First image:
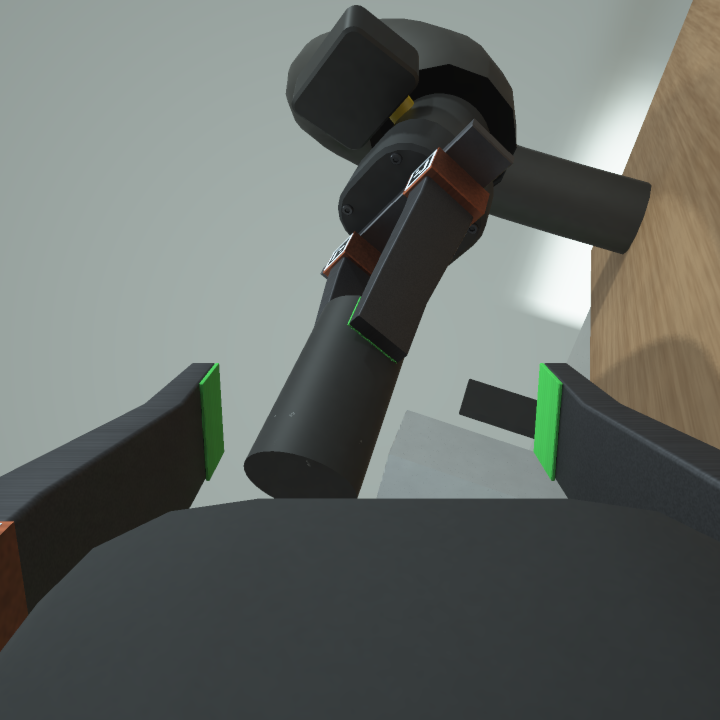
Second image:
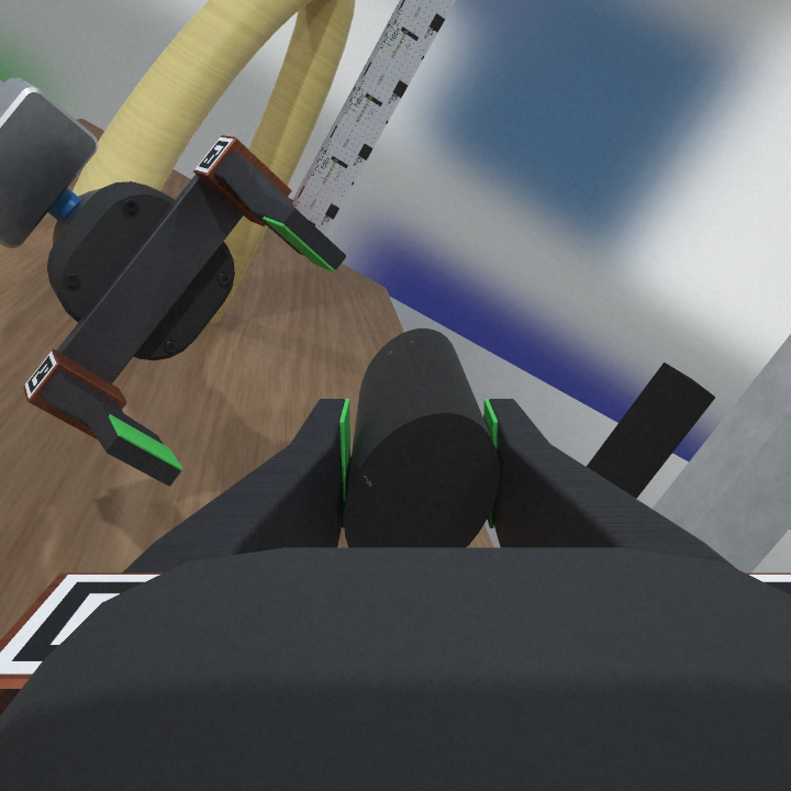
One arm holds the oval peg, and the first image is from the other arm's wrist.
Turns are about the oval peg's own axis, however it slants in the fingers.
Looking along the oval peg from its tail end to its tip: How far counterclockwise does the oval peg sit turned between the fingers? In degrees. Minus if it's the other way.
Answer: -31
